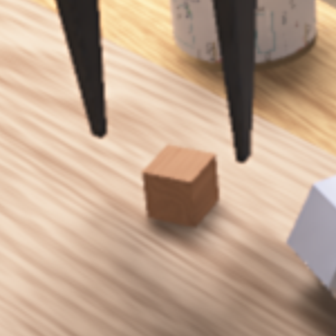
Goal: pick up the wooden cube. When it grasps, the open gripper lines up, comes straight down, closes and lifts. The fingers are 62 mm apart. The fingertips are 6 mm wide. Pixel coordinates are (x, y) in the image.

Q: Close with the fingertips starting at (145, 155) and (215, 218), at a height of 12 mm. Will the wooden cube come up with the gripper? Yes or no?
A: Yes
